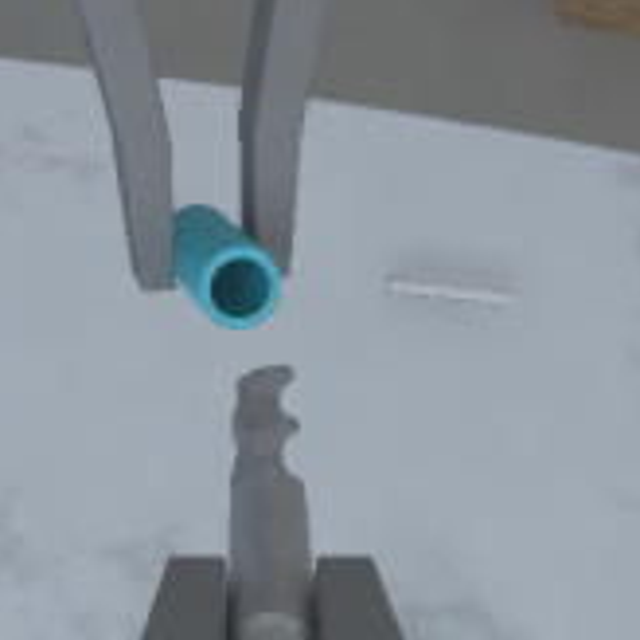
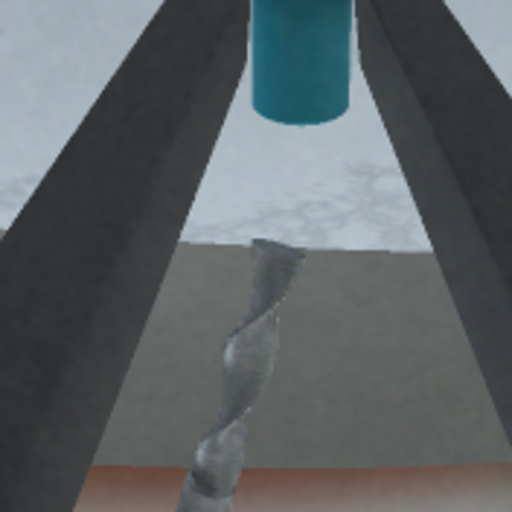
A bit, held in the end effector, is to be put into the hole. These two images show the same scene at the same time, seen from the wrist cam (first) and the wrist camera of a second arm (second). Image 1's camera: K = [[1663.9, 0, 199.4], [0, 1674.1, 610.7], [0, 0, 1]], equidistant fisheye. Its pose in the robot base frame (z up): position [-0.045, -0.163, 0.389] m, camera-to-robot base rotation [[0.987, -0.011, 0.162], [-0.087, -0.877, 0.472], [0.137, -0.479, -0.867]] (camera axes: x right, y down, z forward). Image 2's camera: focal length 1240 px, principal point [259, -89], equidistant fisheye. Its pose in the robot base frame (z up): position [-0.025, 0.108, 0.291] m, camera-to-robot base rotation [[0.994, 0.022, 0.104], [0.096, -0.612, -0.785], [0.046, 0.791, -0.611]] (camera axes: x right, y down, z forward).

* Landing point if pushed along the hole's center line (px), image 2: [280, 87]
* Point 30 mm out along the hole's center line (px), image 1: [297, 348]
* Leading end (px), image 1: [265, 380]
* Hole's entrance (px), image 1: [240, 288]
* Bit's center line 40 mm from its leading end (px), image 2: [214, 470]
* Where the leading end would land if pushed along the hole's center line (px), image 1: [224, 331]
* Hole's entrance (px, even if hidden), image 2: [300, 106]
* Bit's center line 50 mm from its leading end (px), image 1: [269, 538]
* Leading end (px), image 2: [278, 248]
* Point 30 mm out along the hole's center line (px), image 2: [297, 314]
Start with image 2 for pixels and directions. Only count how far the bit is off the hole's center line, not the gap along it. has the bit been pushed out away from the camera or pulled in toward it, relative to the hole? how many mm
pushed out away from the camera, 5.7 mm
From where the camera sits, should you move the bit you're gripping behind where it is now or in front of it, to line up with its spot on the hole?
In front
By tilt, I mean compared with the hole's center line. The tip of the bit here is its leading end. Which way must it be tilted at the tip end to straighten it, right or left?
left
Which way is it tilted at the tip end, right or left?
right
